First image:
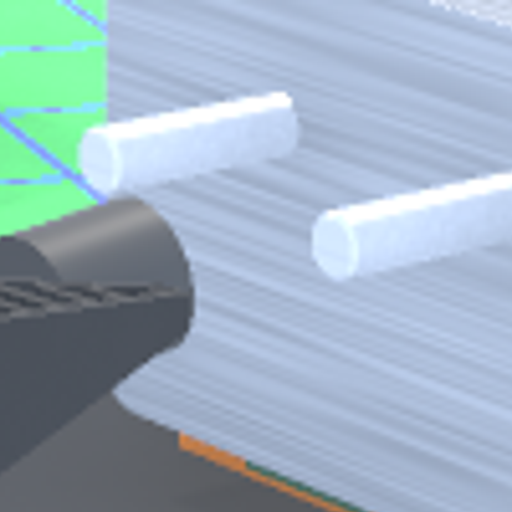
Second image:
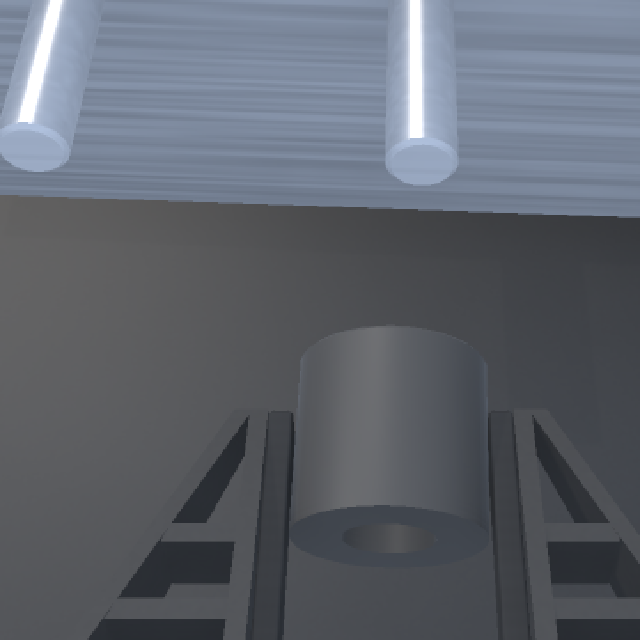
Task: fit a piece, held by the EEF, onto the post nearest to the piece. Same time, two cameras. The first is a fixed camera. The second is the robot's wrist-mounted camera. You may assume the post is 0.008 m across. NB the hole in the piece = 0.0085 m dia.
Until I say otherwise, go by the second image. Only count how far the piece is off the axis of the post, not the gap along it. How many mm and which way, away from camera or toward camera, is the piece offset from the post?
0.7 mm toward the camera.
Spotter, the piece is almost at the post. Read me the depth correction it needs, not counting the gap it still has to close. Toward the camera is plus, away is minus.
-0.7 mm
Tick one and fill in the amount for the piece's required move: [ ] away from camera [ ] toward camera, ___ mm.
Away from camera, 0.7 mm
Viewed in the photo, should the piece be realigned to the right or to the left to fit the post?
Right
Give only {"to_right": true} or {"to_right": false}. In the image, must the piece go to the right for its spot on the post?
{"to_right": true}
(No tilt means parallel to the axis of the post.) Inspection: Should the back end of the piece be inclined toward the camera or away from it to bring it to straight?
The back end should be inclined 6.3° toward the camera.
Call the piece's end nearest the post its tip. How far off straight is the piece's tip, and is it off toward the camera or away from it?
6.3°, toward the camera
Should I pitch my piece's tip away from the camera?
Yes.
